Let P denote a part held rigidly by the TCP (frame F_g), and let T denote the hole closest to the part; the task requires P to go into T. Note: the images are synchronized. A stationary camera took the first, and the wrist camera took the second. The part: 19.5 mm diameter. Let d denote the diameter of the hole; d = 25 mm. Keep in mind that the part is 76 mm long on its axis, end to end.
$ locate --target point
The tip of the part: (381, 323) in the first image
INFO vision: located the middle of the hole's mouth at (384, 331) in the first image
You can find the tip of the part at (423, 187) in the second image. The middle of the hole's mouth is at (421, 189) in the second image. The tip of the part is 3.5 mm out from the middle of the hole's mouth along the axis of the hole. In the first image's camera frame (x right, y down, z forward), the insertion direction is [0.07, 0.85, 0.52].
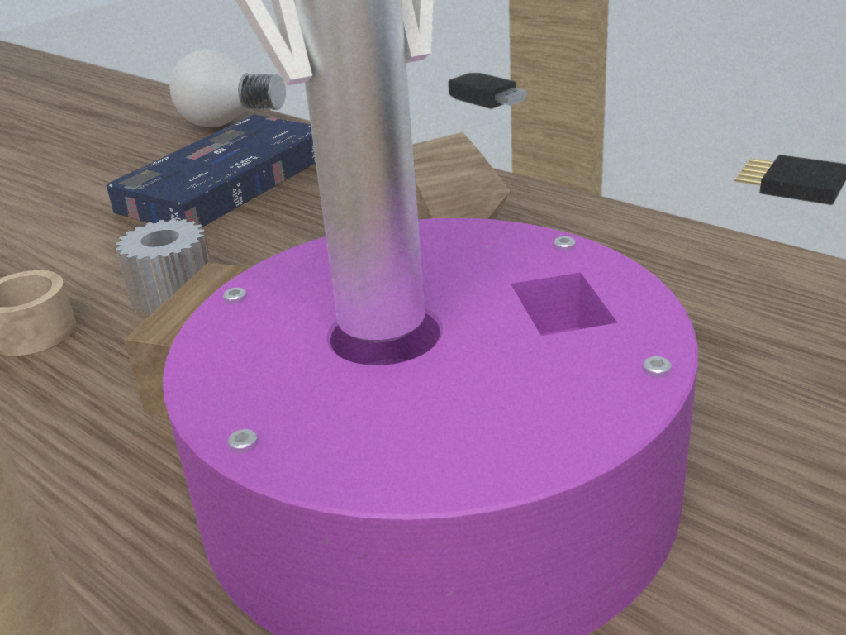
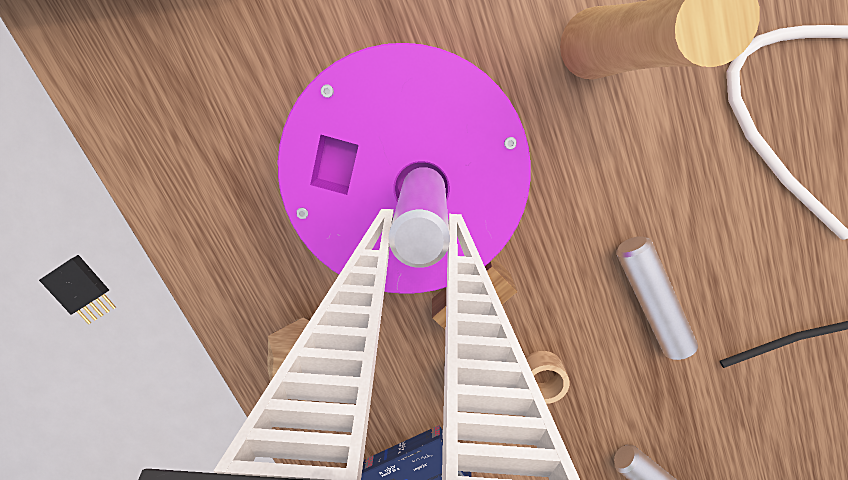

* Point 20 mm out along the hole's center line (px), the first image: (376, 253)
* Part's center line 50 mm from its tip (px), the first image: (358, 105)
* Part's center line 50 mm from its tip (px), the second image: (421, 217)
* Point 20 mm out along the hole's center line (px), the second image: (420, 199)
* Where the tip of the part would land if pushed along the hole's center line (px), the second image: (423, 185)
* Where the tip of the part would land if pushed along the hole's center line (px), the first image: (383, 336)

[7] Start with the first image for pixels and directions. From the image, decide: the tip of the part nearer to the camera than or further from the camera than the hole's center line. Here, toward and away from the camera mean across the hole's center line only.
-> Nearer

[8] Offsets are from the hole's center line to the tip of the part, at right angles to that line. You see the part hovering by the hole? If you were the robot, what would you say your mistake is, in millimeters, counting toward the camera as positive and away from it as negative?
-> +2 mm
